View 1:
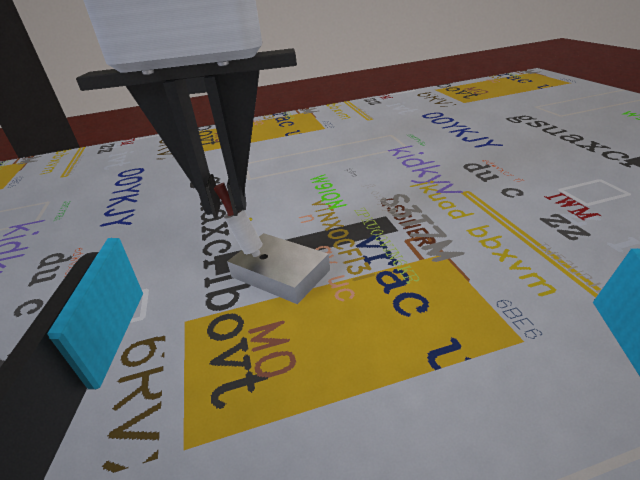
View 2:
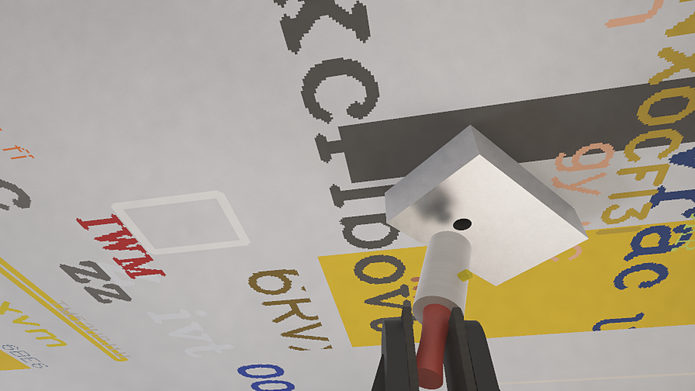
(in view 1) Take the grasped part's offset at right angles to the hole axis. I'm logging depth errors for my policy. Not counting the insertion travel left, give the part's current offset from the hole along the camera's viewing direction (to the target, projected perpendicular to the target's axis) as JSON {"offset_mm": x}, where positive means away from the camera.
{"offset_mm": -1.4}

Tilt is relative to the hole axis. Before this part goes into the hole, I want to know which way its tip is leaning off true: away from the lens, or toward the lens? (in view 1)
Toward the lens

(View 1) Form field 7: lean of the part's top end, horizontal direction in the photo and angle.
Left, 15°

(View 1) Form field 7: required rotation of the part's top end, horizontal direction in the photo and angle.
Right, 15°

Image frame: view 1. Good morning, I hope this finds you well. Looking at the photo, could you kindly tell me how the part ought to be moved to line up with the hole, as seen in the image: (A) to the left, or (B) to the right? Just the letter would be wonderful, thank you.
B

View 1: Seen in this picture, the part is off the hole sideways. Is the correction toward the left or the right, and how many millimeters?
Toward the right, 3.8 mm

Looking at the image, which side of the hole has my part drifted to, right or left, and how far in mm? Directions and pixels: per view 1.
Left, 3.8 mm
